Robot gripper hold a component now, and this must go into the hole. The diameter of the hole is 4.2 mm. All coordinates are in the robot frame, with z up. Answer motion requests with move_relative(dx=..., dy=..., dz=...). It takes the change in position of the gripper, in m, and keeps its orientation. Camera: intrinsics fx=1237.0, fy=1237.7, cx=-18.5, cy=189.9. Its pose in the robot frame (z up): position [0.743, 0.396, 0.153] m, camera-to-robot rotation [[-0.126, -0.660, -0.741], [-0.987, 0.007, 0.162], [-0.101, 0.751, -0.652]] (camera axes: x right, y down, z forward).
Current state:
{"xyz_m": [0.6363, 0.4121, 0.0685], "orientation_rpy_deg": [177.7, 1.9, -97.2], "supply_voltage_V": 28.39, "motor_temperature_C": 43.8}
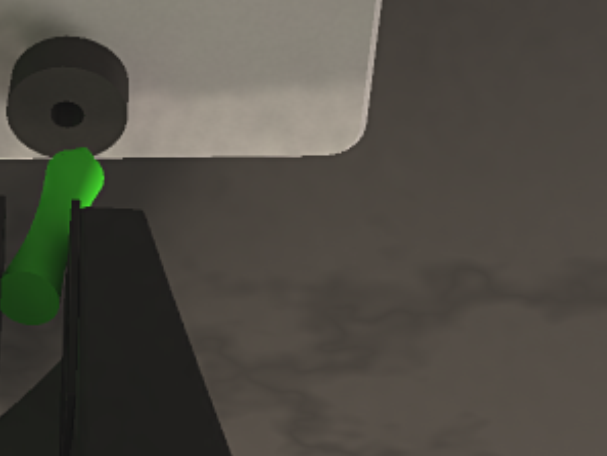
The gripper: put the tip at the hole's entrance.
move_relative(dx=0.0013, dy=0.0023, dz=-0.0053)
